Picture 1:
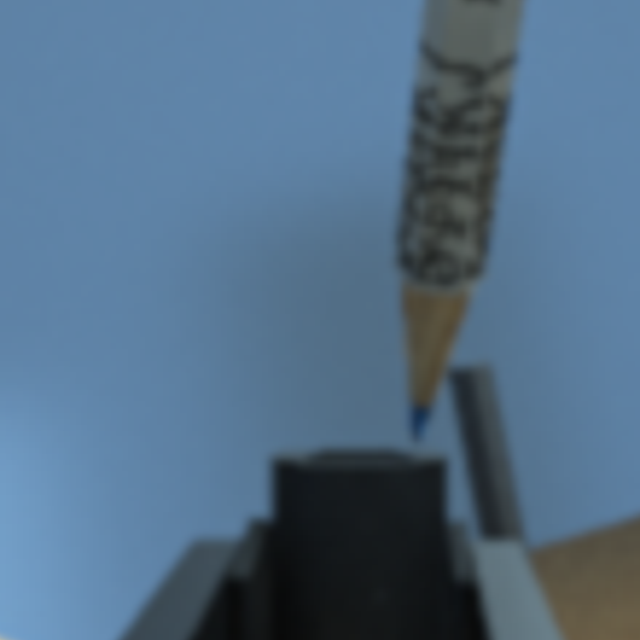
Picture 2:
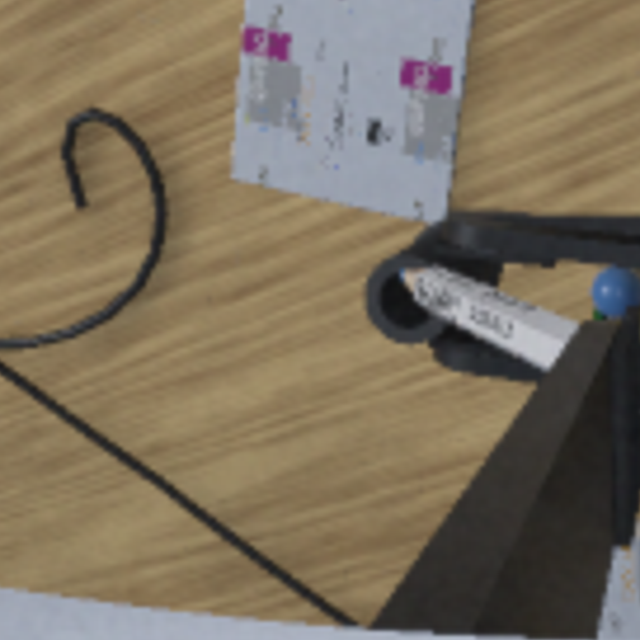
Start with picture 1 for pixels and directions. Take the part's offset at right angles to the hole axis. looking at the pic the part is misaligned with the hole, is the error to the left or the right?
to the right

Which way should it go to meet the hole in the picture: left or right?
Left

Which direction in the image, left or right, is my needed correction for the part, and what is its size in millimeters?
Left, 6.0 mm

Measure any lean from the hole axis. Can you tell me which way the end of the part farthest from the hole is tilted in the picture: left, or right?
Right

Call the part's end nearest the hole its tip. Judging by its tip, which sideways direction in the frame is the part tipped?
Left

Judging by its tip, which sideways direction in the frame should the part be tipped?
Right

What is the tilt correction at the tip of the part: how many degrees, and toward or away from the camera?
34° toward the camera

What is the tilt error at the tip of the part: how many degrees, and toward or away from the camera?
34° away from the camera

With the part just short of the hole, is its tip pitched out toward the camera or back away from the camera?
Back away from the camera
